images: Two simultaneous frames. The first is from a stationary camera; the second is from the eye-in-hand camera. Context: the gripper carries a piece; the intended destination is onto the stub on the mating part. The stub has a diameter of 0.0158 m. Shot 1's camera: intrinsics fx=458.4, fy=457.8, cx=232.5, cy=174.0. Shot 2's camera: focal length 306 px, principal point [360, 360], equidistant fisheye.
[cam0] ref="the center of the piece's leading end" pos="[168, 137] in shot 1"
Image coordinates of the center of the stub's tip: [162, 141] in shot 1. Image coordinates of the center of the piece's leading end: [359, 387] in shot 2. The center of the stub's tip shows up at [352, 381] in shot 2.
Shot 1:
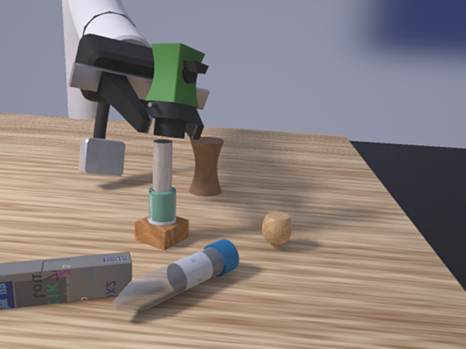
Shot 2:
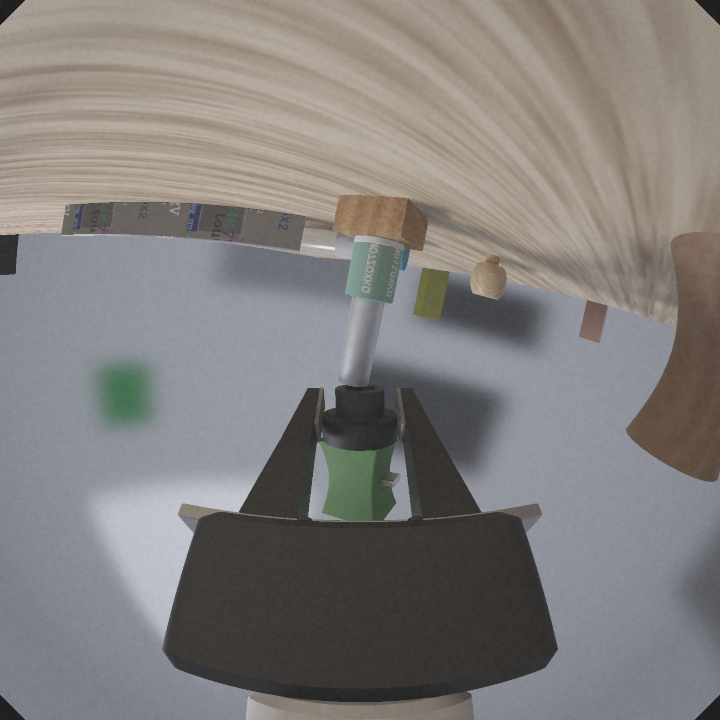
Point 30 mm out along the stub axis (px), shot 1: [163, 104]
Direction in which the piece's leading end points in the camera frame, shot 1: [-0.12, 0.99, 0.05]
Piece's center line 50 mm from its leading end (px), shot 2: [359, 475]
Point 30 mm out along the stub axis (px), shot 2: [343, 432]
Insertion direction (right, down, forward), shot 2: [0.18, -0.95, -0.25]
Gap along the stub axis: 3.8 mm
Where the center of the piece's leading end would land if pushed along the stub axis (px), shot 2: [361, 381]
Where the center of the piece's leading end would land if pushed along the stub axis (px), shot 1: [168, 141]
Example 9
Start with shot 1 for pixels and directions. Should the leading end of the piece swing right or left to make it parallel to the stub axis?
Right
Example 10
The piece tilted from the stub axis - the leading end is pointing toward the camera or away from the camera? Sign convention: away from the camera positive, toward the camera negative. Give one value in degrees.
-13
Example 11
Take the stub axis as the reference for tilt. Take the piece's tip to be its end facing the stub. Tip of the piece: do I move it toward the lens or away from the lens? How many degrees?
Away from the lens, 13°
